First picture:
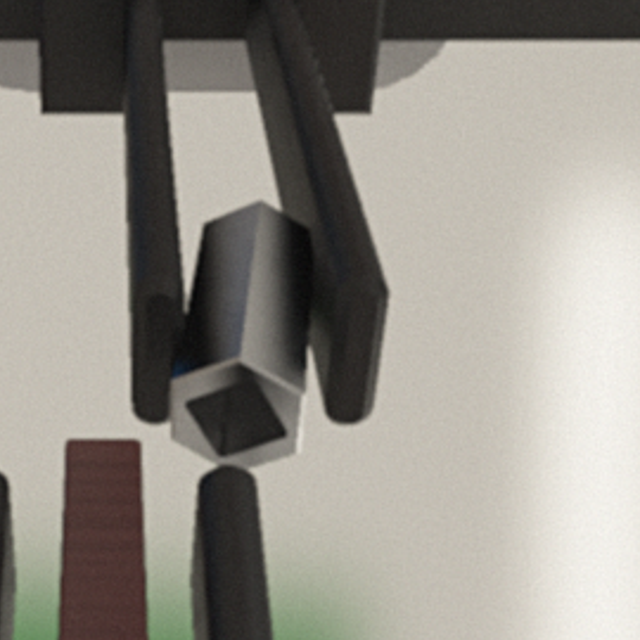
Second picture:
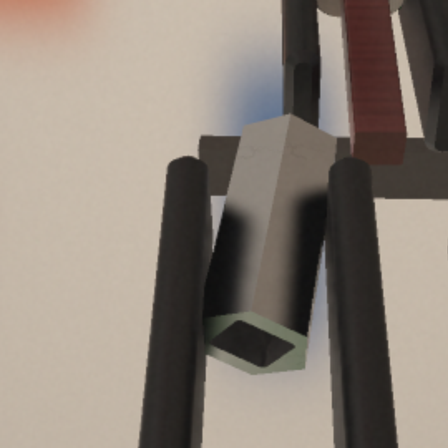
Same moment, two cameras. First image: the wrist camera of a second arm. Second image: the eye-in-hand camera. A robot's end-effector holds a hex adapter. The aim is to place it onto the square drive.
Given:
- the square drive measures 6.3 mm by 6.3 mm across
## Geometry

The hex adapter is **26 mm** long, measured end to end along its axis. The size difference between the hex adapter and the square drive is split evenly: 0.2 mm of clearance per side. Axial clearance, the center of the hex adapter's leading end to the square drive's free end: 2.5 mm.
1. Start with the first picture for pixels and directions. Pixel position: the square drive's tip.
x=103, y=468
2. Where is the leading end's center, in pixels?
x=236, y=419
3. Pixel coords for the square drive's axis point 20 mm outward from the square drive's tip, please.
x=103, y=327
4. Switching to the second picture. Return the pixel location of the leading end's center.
x=289, y=147
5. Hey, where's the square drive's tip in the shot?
x=379, y=148
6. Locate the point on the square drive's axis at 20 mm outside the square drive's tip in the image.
x=394, y=292
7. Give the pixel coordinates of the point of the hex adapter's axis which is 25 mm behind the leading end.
x=253, y=337
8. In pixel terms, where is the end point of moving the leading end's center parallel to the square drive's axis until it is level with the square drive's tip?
x=289, y=131
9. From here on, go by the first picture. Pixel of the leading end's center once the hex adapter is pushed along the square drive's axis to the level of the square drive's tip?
x=238, y=439
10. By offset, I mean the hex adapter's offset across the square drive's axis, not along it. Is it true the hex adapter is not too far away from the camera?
Yes
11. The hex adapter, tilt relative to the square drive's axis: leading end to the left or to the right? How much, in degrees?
left, 9 degrees
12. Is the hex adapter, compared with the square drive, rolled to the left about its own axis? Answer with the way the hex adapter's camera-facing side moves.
yes
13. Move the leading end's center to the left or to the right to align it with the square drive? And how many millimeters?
left, 11.3 mm
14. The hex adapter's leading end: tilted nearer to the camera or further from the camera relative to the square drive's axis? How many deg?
nearer, 1 degree
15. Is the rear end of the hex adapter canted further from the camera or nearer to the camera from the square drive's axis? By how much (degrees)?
further, 1 degree
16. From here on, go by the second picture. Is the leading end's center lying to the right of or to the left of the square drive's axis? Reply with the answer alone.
left
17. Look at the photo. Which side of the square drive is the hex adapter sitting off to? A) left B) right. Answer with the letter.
A
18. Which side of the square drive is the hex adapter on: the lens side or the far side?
the lens side
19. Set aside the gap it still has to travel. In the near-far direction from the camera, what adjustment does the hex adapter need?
Move it farther from the camera.
